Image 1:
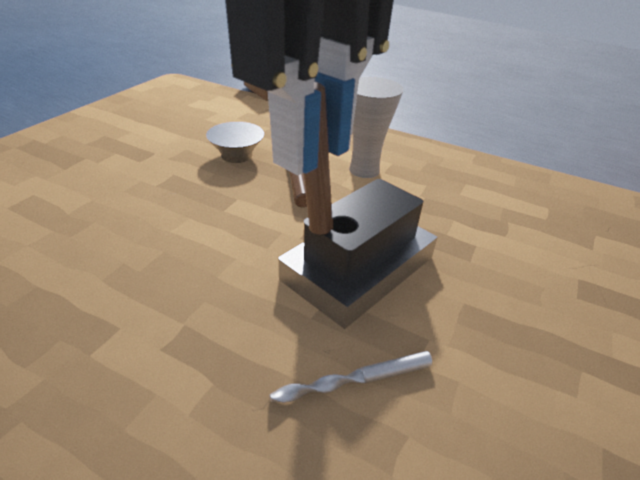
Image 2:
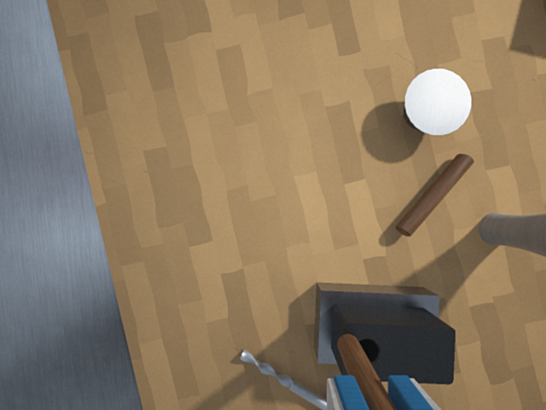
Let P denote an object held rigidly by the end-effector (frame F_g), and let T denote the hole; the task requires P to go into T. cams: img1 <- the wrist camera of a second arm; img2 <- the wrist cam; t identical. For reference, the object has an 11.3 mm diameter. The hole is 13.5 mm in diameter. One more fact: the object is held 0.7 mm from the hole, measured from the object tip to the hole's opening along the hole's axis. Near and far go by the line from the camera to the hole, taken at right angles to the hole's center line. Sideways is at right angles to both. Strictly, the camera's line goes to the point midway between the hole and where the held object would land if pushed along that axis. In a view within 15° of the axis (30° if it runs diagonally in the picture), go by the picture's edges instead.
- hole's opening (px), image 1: (343, 224)
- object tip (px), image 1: (321, 228)
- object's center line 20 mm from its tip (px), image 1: (318, 192)
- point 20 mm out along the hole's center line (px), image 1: (346, 189)
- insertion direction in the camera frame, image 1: [-0.05, 0.78, 0.63]
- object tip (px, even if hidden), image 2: (347, 344)
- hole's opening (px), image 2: (366, 352)
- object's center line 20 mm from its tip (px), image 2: (358, 367)
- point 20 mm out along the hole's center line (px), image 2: (384, 380)
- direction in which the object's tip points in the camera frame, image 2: [0.07, 0.08, 0.99]
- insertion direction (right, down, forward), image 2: [0.00, 0.00, 1.00]
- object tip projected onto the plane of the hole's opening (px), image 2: (347, 343)
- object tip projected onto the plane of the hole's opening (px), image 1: (321, 229)
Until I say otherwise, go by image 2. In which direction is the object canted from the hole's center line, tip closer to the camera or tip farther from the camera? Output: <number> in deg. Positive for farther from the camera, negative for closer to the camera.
+6
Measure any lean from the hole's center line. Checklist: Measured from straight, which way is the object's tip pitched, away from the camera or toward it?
The tip is pitched 6° away from the camera.
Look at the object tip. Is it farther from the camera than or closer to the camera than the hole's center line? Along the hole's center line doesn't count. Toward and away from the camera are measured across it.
closer
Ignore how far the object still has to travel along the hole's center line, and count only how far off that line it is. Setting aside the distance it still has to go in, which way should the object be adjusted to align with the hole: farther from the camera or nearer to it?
Farther
